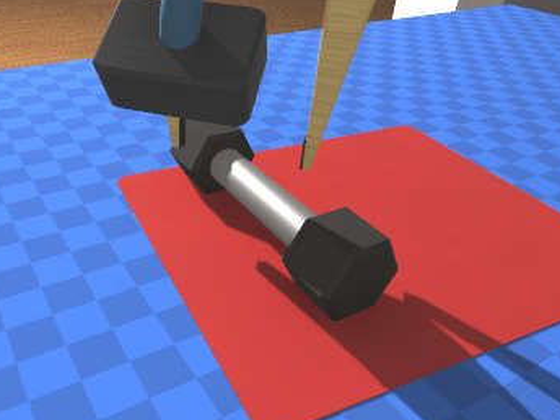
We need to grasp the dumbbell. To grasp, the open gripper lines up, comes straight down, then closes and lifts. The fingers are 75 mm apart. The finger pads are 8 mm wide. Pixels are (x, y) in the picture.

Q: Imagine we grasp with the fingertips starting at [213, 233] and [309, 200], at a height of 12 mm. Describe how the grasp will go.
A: It's held firmly, and lifts cleanly.
